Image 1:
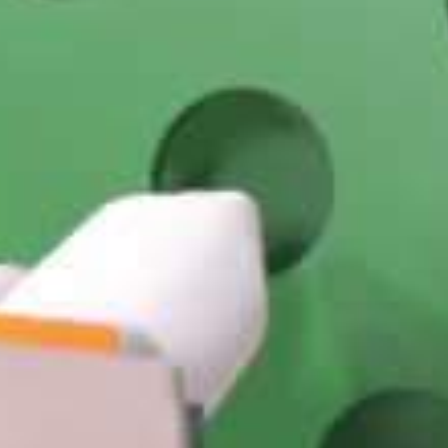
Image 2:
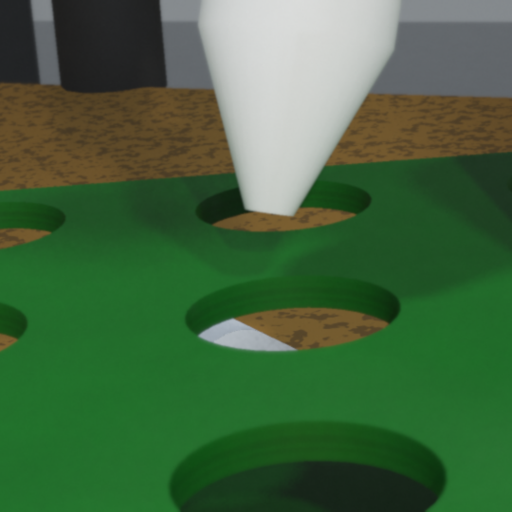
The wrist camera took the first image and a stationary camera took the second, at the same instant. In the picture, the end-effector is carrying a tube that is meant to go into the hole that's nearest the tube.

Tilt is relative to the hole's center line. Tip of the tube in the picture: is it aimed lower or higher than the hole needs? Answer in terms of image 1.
higher
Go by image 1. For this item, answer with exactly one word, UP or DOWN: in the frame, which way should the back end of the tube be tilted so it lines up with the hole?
UP
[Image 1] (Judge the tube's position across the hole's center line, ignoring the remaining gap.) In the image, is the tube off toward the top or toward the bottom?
Bottom
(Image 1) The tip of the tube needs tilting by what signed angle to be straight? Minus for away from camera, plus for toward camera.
-7.2°
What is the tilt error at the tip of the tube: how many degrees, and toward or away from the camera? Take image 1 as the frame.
7.2° toward the camera
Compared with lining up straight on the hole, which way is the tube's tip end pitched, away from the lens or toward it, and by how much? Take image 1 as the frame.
Toward the lens, 7.2°
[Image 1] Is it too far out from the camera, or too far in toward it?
Too far in toward the camera, 4 mm.
